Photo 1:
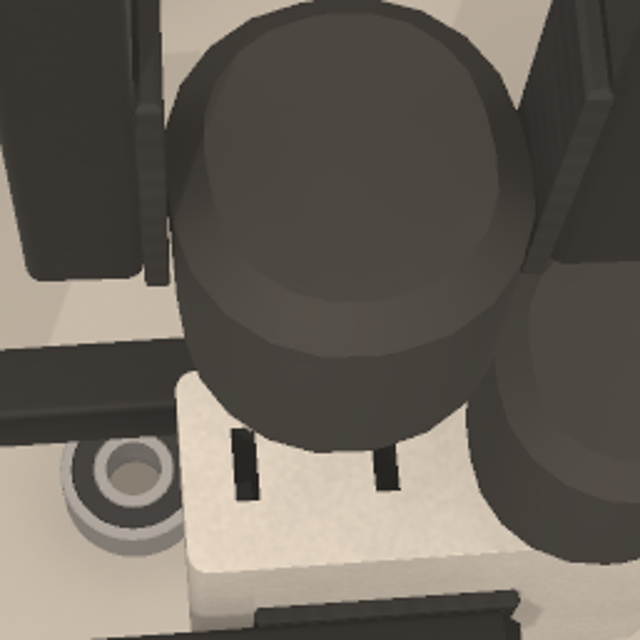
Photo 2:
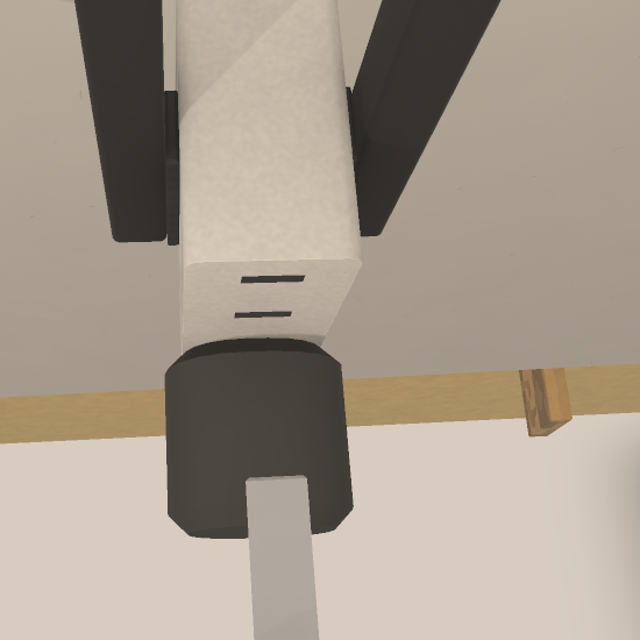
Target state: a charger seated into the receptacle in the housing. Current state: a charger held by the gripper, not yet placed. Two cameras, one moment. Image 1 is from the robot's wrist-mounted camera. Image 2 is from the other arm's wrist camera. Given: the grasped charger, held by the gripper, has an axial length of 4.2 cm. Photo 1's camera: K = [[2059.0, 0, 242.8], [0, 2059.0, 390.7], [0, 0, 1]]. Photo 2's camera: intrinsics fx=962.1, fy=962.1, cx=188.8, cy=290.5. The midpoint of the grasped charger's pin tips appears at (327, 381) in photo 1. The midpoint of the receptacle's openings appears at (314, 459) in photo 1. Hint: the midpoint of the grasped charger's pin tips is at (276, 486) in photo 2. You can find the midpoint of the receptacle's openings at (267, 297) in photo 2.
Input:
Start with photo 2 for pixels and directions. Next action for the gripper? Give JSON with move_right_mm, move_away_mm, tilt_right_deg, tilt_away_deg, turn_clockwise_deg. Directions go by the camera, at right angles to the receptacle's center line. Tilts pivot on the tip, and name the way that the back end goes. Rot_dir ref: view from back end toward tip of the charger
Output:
{"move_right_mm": 0.3, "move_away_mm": 0.0, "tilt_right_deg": 0, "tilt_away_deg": 1, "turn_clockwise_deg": 6}
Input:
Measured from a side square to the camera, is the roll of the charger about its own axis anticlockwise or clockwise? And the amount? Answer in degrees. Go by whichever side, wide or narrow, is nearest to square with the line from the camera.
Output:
0.0°
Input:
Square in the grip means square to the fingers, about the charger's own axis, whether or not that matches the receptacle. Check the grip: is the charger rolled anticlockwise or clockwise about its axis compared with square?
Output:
anticlockwise
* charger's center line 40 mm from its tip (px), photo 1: (349, 166)
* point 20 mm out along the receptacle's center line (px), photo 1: (326, 386)
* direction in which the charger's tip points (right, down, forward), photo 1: [0.01, 0.33, 0.94]
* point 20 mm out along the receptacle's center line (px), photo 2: (278, 468)
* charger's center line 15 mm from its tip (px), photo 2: (286, 631)
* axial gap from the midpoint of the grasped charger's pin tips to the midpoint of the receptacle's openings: 22 mm
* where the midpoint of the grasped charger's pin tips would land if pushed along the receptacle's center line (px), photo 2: (265, 297)
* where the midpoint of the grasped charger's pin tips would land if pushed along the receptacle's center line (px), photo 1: (315, 462)
